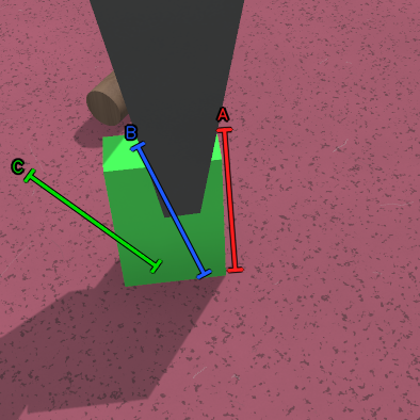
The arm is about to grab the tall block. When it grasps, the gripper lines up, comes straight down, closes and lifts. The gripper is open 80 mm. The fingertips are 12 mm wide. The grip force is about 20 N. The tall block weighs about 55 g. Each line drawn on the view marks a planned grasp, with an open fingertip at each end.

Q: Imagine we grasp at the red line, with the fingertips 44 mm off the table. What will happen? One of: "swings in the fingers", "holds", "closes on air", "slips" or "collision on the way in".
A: holds
